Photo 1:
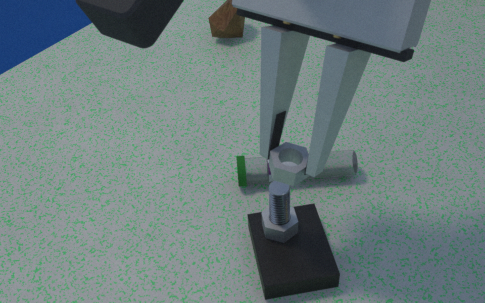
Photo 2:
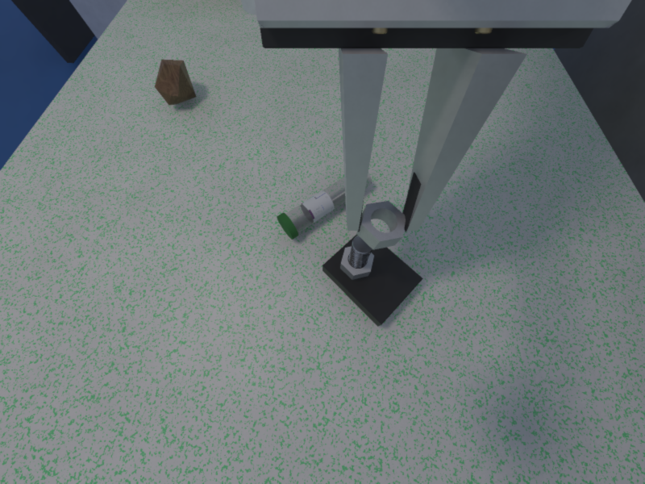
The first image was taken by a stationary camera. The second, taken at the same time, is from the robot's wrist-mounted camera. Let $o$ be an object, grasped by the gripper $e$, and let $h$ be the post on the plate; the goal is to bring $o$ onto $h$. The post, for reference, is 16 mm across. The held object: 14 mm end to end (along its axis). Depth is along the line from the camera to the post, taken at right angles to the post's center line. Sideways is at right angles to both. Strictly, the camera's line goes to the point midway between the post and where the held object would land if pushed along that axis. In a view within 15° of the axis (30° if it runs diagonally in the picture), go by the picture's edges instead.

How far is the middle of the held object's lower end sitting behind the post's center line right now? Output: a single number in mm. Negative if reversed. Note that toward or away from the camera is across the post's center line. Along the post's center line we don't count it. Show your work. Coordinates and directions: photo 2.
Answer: Photo 2: lower end at (377, 230), post at (363, 243)
Photo 1: lower end at (288, 170), post at (279, 187)
Let g be the gap along the axis, d the offset away from photo 2's camera, and s the offset to the right in photo 2
s ≈ 5.9 mm
In photo 2 it looks 11.4 mm out along the axis: 0.42 g + 0.9 d - 0.03 s = 11.4
In photo 1 it looks 11.5 mm out along the axis: 0.69 g + 0.42 d - 0.59 s = 11.5
Solving: g = 19.4 mm, d = 3.8 mm
Answer: 3.8
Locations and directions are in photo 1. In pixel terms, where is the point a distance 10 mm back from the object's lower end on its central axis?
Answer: (290, 160)
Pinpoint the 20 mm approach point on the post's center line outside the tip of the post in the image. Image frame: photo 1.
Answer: (279, 167)
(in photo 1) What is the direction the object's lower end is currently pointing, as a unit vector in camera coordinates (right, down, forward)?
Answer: [-0.04, 0.68, 0.73]
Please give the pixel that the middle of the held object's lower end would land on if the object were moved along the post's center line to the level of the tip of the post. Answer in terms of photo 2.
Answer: (372, 242)
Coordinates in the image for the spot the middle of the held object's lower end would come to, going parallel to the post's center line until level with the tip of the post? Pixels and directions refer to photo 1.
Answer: (288, 189)
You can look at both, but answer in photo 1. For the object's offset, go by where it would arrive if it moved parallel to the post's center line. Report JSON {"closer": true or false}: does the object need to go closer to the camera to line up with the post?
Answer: {"closer": false}
